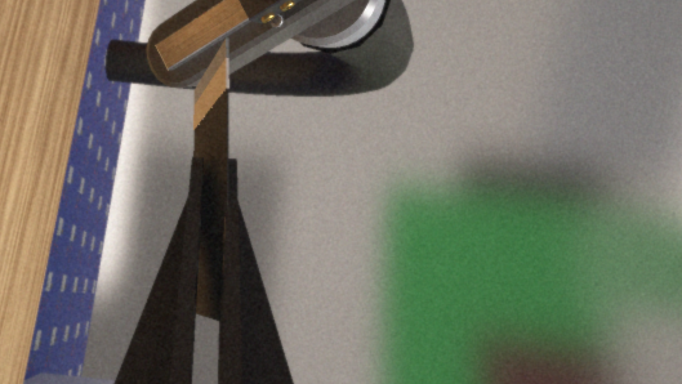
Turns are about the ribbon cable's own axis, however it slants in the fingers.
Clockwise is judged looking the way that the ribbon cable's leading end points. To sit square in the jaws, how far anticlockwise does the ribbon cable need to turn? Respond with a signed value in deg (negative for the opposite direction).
+13
